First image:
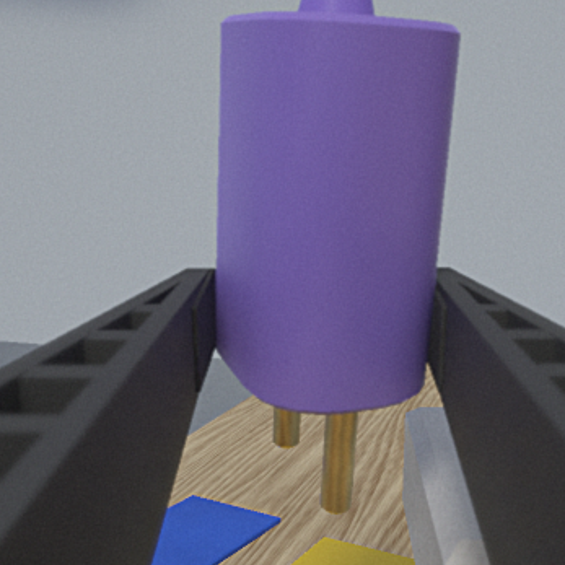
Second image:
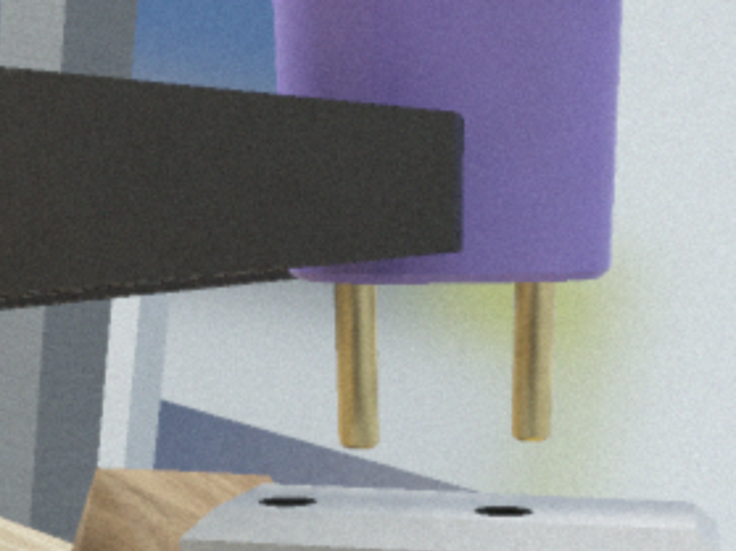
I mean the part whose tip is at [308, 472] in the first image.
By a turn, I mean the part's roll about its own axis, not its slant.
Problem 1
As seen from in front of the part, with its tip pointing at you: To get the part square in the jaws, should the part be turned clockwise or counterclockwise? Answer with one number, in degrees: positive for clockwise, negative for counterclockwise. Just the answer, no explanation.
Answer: -23
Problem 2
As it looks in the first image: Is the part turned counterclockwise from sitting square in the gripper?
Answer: Yes
